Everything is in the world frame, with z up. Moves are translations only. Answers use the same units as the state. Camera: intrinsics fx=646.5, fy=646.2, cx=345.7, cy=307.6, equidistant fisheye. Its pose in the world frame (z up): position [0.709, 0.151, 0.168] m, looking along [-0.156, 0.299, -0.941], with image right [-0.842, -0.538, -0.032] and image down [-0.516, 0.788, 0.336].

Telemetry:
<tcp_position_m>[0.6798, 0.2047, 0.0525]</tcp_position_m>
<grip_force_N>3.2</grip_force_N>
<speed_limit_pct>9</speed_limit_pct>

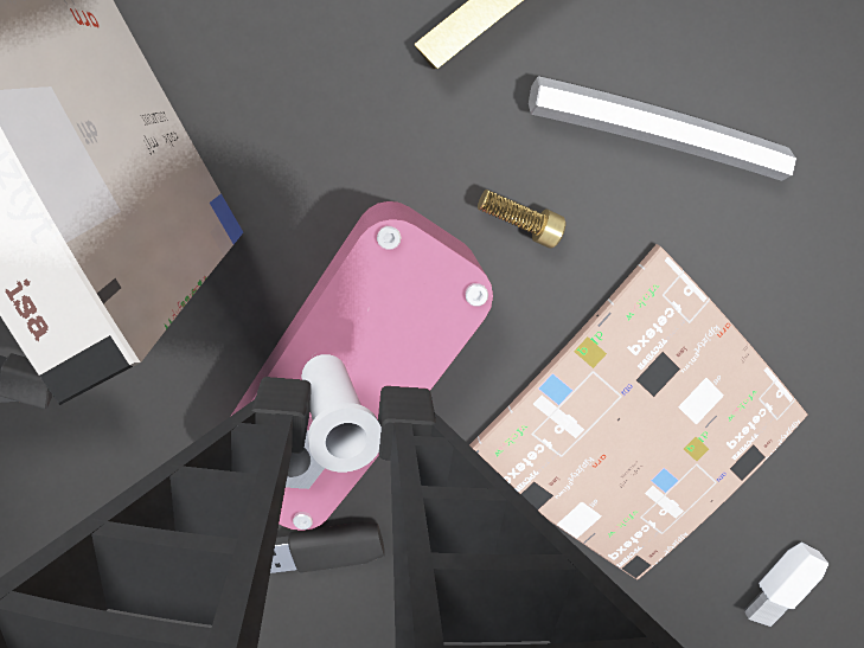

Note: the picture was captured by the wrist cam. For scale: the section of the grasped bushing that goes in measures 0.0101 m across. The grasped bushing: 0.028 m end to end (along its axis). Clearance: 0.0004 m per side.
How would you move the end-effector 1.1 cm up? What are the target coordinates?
[0.6798, 0.2047, 0.0635]
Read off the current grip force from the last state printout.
3.2 N
